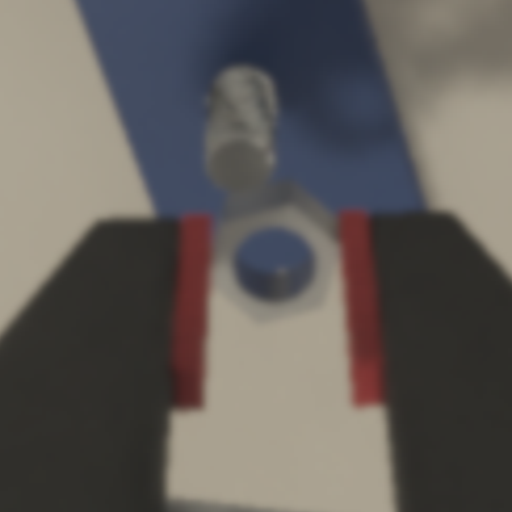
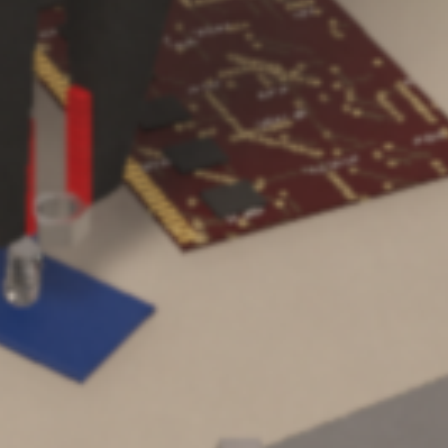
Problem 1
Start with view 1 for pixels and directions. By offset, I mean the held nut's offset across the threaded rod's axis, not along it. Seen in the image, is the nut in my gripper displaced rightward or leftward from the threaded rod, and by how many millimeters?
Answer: Rightward, 3.0 mm
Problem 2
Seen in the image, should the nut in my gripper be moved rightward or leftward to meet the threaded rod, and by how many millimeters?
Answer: Leftward, 3.0 mm
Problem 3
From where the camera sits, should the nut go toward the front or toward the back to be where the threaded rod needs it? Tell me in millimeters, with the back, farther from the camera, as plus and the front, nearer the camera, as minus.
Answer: -4.1 mm
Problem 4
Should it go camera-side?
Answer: Yes.
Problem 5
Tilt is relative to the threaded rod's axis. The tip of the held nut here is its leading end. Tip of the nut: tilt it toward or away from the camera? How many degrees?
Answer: Toward, 8°
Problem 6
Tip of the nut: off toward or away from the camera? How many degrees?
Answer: Away, 8°
